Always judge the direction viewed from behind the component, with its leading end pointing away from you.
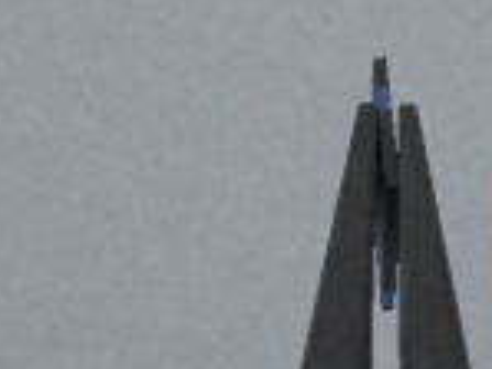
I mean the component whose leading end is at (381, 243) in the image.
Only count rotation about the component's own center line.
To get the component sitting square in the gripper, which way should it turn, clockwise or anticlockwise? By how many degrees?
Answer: clockwise, 5 degrees
